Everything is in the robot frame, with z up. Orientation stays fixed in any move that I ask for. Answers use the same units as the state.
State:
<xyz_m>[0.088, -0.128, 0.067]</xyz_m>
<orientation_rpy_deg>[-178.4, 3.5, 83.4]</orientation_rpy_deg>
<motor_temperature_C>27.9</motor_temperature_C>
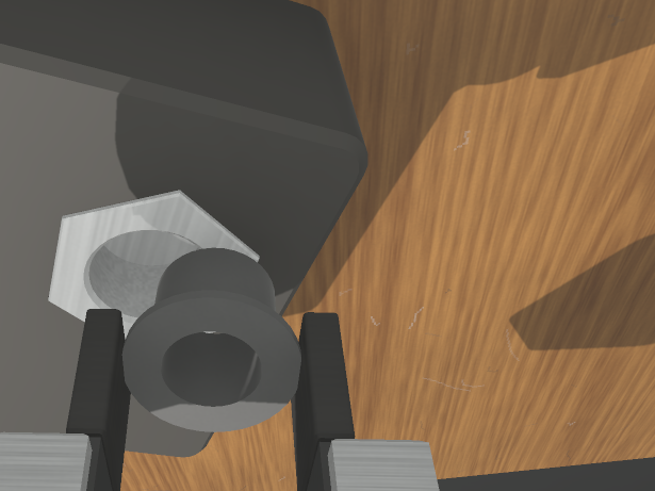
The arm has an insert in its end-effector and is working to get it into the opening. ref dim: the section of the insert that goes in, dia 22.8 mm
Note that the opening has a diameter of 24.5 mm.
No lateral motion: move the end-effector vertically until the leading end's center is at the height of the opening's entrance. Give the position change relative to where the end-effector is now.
[0.000, 0.000, -0.006]

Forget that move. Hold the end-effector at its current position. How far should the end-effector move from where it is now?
[0.000, 0.000, 0.000]
